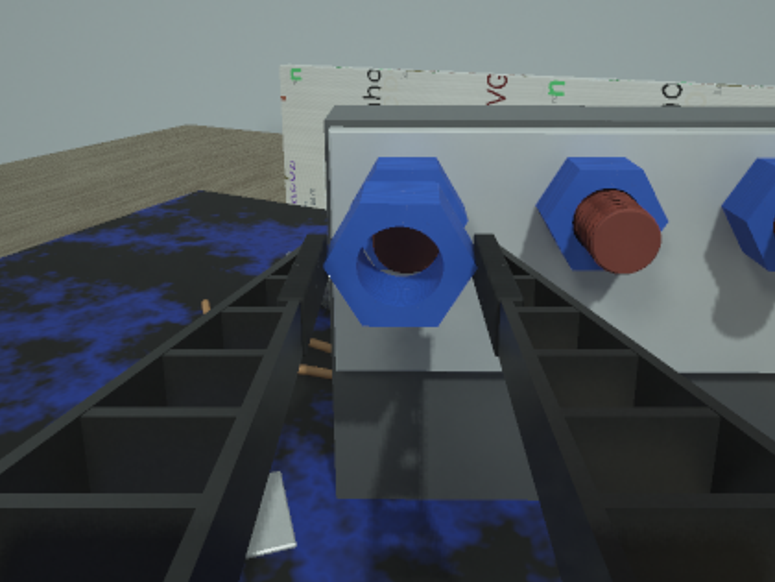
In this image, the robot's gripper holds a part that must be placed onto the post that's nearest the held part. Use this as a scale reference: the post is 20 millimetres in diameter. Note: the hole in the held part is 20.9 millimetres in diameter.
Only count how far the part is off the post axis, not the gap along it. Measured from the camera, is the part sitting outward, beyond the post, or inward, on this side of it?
Inward
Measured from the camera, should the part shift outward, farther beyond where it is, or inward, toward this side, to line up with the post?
Outward
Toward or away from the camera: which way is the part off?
Toward the camera
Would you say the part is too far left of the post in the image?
Yes
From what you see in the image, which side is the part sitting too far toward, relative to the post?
The left
